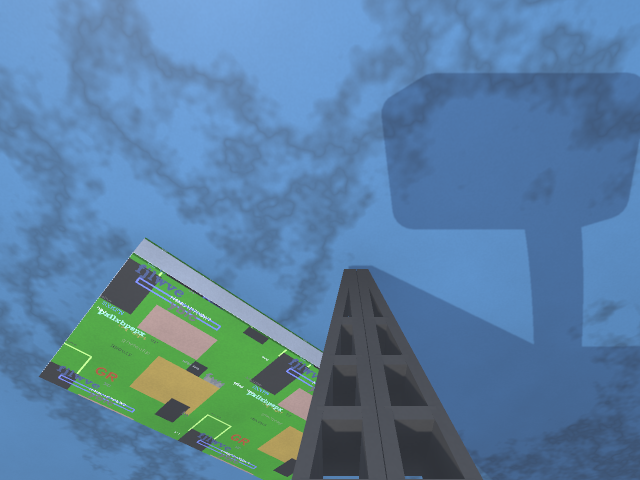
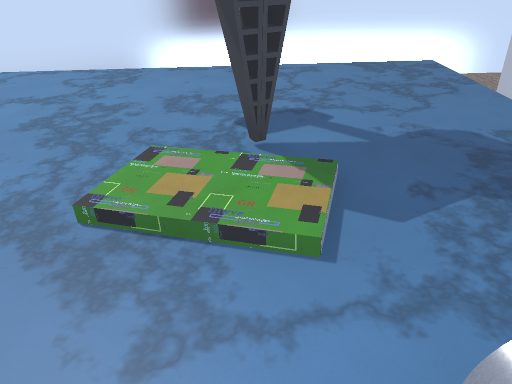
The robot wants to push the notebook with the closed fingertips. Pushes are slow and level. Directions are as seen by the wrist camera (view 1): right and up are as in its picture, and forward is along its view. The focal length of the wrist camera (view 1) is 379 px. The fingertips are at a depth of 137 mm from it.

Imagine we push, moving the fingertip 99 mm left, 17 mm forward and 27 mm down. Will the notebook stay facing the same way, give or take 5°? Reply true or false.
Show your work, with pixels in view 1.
The push goes from [355, 280] to [108, 341].
In view 1, it goes mostly left.
The center of mass is at [225, 386].
The push's line passes above the center of mass.
Pushing left, above the center of mass, turns it counterclockwise.
Answer: false
